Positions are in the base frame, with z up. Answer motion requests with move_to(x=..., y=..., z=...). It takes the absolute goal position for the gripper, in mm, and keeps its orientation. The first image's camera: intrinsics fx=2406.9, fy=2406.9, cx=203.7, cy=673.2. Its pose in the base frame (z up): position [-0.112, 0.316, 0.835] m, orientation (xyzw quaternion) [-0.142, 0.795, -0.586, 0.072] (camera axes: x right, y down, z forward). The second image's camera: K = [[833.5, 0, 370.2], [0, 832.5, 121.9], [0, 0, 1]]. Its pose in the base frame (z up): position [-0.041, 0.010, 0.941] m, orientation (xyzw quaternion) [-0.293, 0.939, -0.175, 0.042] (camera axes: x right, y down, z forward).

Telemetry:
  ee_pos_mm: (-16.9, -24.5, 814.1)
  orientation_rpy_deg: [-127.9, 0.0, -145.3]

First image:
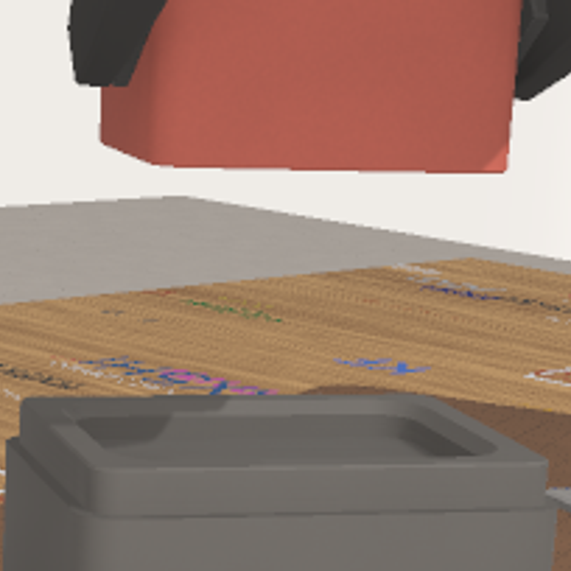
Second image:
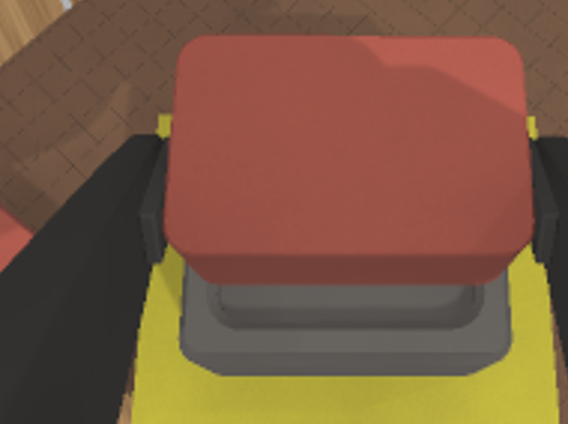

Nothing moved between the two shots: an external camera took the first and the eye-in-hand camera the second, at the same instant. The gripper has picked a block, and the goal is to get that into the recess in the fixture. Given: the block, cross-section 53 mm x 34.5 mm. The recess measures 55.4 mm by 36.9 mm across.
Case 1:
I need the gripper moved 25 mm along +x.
move_to(x=8.1, y=-24.5, z=814.1)
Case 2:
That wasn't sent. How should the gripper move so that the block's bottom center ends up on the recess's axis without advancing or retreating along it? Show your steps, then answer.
Now at (-16.9, -24.5, 814.1)
Move by (1.0, 0.0, 0.0)
x: -16.9 + 1.0 = -15.9
y: -24.5 + 0.0 = -24.5
z: 814.1 + 0.0 = 814.1
So: move_to(x=-15.9, y=-24.5, z=814.1)
